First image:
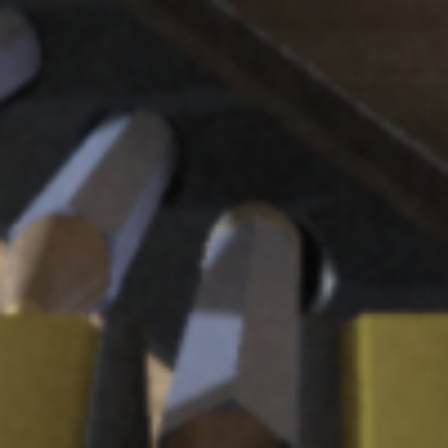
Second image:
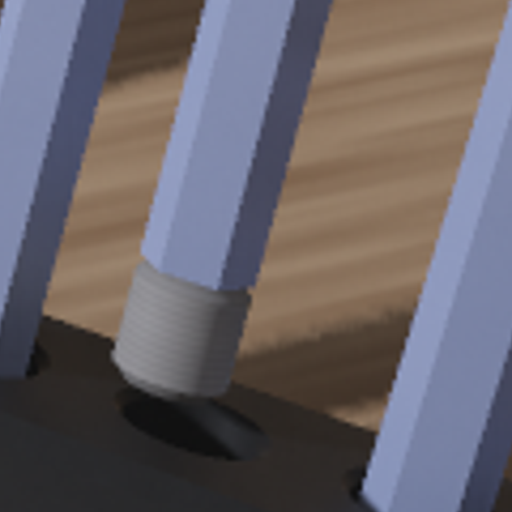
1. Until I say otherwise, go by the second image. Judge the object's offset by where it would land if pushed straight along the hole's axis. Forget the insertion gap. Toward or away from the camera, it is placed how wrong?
Too far away from the camera
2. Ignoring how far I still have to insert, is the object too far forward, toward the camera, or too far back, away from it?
It's too far back.
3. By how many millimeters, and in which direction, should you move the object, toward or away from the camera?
1 mm toward the camera
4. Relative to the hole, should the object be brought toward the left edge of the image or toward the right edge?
It should be brought toward the right edge.
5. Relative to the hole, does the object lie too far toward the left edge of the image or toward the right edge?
It lies too far toward the left edge.
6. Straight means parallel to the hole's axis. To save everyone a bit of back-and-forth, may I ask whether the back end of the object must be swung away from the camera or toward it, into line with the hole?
Toward
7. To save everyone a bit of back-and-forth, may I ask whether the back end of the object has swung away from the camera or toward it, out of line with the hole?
Away
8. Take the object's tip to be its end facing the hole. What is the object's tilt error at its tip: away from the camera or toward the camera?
The tip is off by 3° toward the camera.
